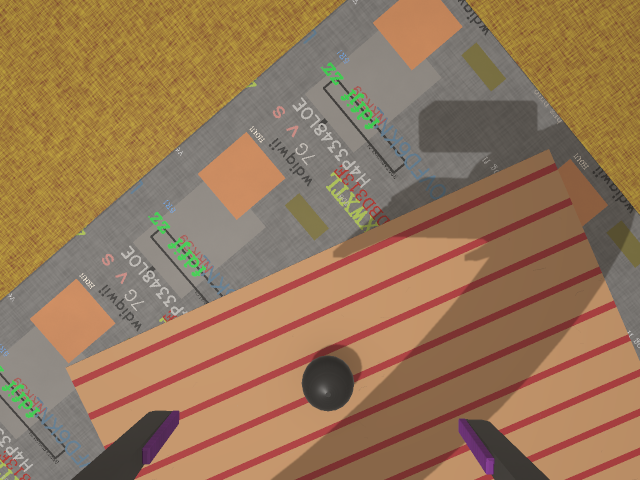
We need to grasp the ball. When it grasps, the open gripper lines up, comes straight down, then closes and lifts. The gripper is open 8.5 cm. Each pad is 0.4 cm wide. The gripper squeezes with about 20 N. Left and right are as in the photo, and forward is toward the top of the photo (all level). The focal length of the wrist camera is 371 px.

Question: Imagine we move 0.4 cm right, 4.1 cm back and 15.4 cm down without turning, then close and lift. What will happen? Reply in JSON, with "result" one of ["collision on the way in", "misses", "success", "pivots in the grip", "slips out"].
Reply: {"result": "slips out"}
